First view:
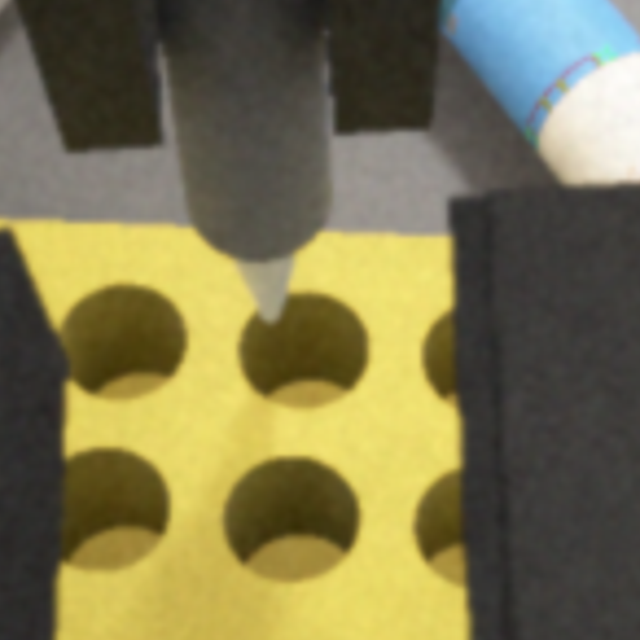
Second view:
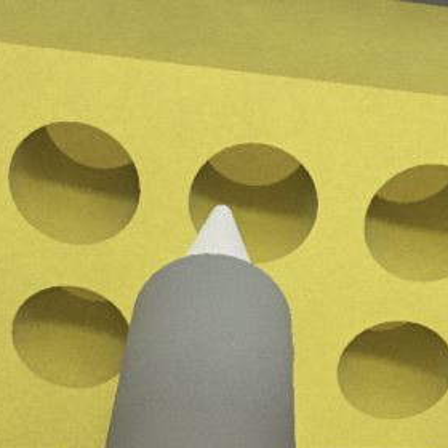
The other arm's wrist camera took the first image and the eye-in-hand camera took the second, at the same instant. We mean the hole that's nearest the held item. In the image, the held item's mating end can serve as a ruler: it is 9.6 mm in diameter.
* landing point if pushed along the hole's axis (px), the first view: [273, 338]
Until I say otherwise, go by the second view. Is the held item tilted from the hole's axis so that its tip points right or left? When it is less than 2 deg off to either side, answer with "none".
none
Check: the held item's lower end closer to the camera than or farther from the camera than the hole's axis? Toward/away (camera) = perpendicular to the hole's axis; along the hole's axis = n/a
closer
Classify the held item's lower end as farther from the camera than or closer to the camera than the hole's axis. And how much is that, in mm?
1 mm closer
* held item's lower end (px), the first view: [270, 313]
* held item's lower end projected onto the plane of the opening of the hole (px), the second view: [223, 192]
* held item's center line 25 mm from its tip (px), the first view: [257, 180]
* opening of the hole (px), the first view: [304, 349]
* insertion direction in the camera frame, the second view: [0.00, -0.59, 0.81]
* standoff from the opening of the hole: 5 mm
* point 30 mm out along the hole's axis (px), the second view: [248, 358]
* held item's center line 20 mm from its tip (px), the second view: [213, 314]
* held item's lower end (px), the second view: [221, 214]
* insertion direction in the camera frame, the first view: [0.01, 0.49, 0.87]
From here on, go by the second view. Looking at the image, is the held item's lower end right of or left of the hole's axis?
left
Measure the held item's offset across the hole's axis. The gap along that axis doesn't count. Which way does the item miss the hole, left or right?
left
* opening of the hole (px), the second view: [253, 205]
